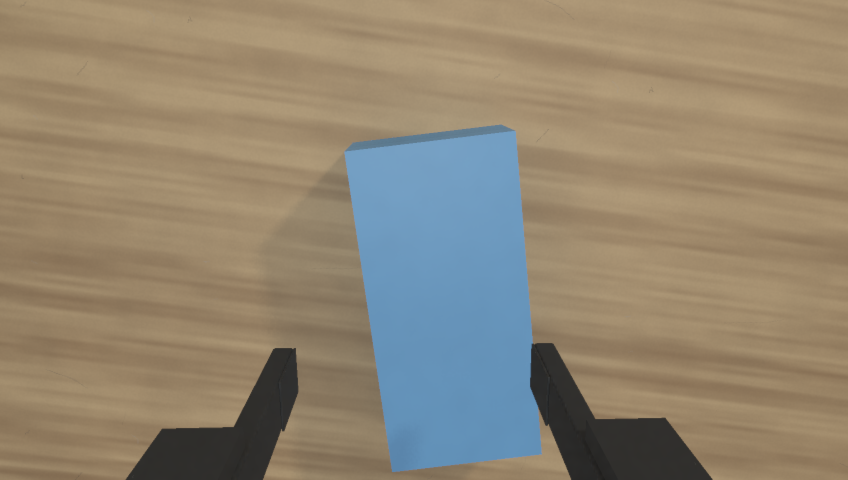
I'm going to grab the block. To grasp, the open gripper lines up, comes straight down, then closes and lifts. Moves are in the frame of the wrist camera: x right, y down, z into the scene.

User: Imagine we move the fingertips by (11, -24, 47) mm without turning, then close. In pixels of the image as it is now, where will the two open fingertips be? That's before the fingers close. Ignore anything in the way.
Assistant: (356, 272) and (538, 269)

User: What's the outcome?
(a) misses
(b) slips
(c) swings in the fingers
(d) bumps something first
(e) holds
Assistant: e
